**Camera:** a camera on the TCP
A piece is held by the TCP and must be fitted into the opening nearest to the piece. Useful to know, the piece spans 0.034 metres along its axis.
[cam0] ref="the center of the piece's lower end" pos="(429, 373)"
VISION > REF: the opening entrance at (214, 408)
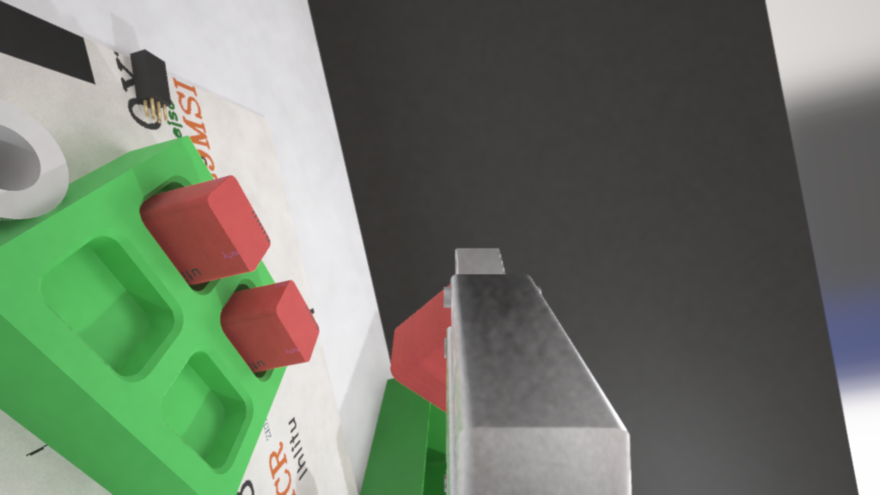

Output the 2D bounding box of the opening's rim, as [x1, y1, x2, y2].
[159, 343, 254, 475]
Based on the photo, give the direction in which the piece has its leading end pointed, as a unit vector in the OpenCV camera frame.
[-0.71, 0.61, 0.35]
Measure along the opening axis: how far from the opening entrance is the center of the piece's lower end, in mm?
84.9 mm
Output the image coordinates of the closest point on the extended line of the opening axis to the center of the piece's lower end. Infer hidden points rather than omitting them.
(430, 369)
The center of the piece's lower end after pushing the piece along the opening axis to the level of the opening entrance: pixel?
(208, 412)
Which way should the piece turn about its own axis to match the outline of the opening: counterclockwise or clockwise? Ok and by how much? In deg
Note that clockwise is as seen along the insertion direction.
1° counterclockwise
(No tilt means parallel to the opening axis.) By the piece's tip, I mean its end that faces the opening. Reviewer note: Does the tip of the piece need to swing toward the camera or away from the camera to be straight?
The tip needs to swing 23° toward the camera.
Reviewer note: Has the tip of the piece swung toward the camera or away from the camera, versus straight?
The tip has swung 23° away from the camera.
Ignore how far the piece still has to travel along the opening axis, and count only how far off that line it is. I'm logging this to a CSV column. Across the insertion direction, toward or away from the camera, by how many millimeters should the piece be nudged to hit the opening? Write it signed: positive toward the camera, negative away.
-2.8
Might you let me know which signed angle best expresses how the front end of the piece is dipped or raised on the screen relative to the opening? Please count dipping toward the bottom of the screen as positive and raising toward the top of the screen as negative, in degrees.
+21°
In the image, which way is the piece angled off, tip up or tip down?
Tip down
